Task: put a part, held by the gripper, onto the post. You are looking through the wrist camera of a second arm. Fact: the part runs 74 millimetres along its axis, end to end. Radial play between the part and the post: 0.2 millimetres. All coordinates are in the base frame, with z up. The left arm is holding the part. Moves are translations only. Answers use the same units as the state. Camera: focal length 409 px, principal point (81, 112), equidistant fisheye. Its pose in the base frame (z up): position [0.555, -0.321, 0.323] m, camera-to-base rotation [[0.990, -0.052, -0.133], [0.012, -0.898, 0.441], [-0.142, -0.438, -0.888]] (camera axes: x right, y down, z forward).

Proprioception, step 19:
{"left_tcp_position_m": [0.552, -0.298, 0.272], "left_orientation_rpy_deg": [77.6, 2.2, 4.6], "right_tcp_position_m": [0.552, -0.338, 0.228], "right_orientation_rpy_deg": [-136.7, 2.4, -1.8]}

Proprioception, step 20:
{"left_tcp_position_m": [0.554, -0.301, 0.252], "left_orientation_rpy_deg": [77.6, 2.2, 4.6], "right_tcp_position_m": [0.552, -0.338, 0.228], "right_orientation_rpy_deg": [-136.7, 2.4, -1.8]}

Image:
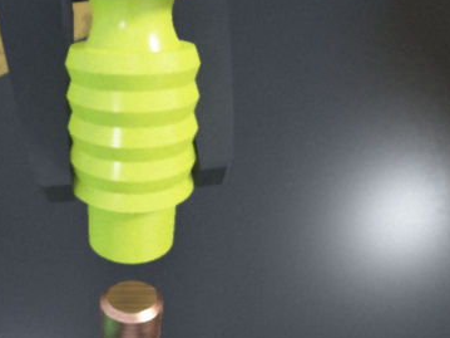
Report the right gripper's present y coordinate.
-0.338 m
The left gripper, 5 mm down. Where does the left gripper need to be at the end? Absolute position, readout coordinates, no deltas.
[0.554, -0.301, 0.247]
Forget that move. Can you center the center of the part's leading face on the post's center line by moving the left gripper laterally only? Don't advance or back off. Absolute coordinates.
[0.554, -0.307, 0.258]
